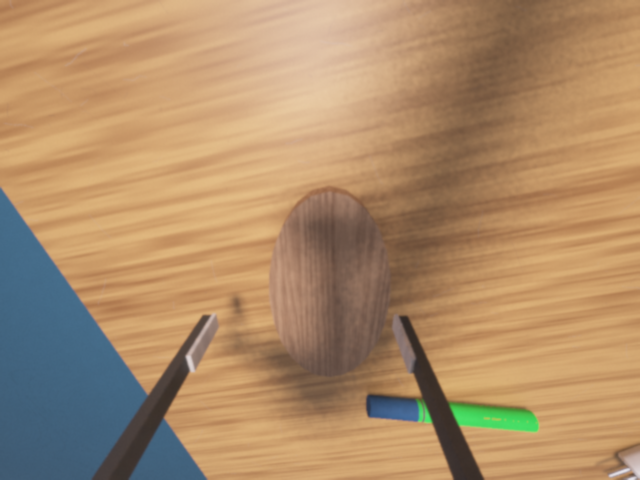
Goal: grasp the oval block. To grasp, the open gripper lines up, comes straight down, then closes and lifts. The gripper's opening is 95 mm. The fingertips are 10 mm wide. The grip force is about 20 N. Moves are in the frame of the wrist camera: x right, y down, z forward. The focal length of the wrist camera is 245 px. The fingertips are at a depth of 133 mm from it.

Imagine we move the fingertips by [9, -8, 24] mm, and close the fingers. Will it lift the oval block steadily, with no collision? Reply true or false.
true
